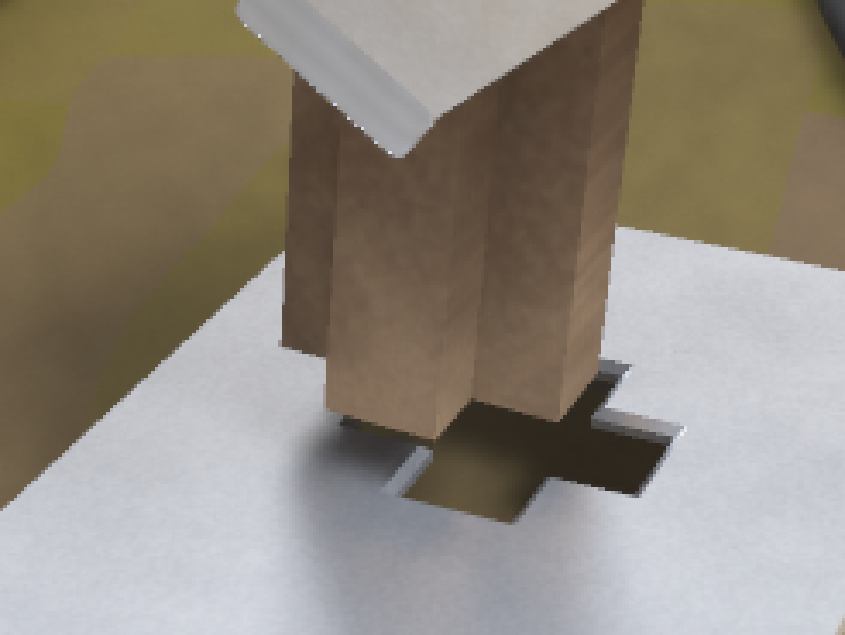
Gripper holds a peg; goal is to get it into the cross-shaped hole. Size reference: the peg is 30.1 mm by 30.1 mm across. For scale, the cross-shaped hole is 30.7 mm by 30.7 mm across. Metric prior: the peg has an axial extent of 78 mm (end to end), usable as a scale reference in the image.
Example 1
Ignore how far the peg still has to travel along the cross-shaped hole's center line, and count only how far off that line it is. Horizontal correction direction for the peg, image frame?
right
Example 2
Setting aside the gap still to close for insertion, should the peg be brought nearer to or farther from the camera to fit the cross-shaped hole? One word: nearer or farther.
nearer
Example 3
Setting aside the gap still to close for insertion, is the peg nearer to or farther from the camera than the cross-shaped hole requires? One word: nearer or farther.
farther
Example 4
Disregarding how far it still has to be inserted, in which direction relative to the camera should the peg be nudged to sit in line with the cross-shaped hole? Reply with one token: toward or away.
toward
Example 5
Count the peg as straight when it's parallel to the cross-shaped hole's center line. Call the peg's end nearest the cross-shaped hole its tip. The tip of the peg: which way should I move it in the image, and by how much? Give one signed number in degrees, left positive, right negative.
-4.5°
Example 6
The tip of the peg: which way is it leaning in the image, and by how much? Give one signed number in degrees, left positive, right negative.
4.5°
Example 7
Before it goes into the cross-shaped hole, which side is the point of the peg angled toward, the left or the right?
It's angled toward the left.
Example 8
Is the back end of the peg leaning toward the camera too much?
No
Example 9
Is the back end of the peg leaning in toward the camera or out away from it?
away
